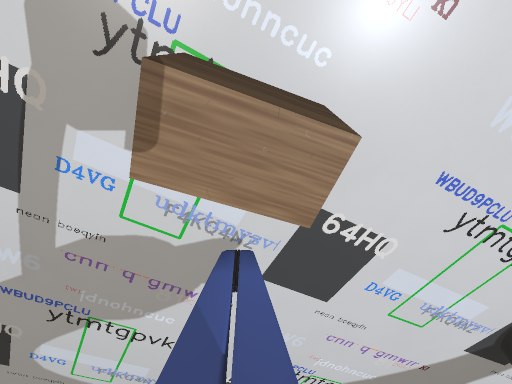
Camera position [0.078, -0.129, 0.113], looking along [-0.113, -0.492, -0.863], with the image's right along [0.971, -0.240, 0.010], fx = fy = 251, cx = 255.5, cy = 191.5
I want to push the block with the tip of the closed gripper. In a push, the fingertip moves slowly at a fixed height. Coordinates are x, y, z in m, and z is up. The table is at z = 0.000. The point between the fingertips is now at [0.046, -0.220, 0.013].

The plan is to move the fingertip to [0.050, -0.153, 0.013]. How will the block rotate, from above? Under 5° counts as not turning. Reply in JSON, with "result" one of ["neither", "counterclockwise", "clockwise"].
{"result": "clockwise"}
